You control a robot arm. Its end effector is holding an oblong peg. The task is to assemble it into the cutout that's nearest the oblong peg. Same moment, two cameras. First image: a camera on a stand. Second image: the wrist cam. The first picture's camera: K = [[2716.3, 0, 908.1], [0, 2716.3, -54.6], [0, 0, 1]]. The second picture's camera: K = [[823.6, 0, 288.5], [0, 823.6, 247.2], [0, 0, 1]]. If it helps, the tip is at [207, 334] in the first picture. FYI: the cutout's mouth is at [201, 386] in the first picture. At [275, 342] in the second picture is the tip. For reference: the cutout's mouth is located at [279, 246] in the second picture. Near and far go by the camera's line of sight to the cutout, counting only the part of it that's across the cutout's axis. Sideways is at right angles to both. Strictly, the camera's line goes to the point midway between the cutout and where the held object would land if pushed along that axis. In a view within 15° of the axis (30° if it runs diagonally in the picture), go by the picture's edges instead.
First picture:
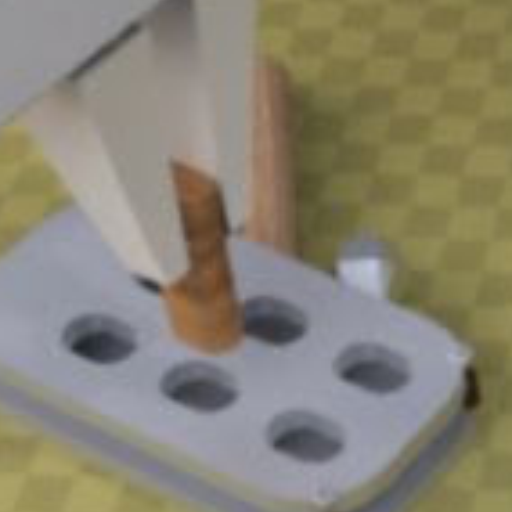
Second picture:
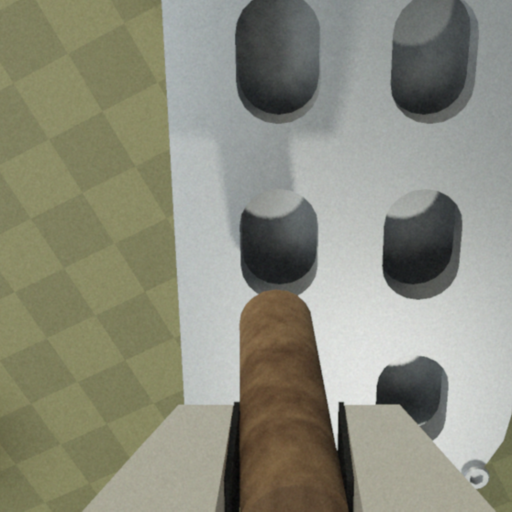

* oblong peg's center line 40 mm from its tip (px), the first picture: [179, 192]
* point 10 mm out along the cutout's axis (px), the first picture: [193, 355]
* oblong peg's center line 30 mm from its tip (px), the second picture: [287, 469]
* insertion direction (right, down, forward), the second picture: [0.00, -0.38, 0.92]
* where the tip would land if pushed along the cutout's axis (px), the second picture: [277, 283]
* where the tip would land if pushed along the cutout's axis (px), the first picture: [223, 398]

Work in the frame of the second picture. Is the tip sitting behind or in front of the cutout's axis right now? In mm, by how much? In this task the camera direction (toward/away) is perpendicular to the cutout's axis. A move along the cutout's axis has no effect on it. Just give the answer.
behind, 6.9 mm

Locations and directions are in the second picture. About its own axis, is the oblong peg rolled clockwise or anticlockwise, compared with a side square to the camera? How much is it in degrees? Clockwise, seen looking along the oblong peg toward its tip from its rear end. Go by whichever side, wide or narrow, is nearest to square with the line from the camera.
clockwise, 4°

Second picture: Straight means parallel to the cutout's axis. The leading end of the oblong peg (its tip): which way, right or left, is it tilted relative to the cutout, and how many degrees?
Left, 3°

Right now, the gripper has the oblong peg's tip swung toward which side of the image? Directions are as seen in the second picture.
Left

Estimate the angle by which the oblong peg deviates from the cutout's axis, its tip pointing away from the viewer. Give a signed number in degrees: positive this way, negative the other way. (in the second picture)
1
